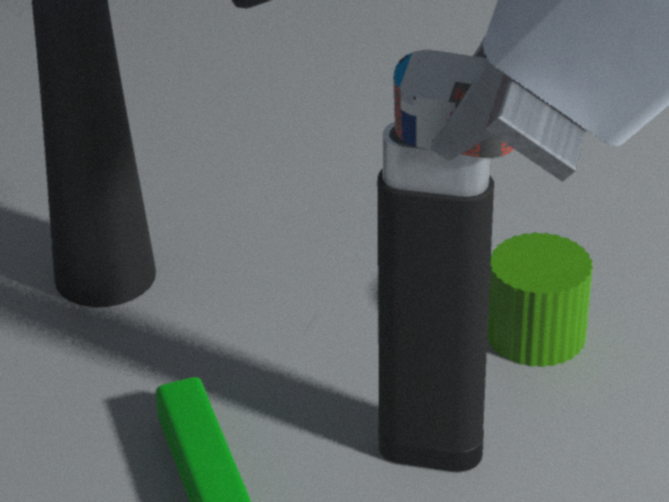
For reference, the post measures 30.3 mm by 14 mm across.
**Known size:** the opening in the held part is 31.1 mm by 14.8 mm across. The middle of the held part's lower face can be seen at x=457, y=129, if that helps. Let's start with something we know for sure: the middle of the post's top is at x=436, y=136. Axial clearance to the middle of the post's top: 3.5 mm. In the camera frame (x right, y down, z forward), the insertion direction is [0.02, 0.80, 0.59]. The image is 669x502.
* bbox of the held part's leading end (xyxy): [394, 101, 521, 159]
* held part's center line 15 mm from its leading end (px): x=458, y=90
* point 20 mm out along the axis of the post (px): x=437, y=74
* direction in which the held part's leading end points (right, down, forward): [0.05, 0.65, 0.76]
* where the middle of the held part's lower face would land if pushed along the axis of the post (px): x=457, y=140

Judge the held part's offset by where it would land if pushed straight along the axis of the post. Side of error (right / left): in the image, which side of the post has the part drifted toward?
Right

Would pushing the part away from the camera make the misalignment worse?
No

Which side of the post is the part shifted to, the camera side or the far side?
The camera side, 2 mm.

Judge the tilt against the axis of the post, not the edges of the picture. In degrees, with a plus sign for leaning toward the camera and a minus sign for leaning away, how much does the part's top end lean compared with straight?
+13°

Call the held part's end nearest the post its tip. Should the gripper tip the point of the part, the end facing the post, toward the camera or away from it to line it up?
Toward the camera

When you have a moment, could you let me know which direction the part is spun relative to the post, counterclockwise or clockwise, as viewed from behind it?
Clockwise

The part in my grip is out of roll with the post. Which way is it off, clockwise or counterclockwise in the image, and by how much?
Clockwise, by 3°.

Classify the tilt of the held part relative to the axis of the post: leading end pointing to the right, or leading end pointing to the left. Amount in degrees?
right, 1°

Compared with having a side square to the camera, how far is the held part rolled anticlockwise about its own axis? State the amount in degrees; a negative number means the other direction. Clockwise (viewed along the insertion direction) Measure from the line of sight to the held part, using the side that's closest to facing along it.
-12
